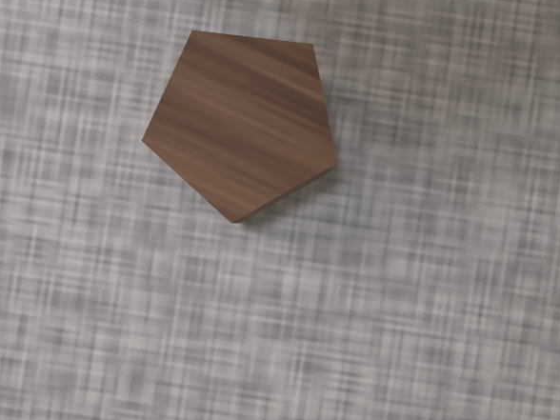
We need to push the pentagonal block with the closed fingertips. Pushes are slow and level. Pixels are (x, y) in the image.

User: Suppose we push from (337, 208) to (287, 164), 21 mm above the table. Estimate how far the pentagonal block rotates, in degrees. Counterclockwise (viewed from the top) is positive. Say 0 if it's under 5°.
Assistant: 0
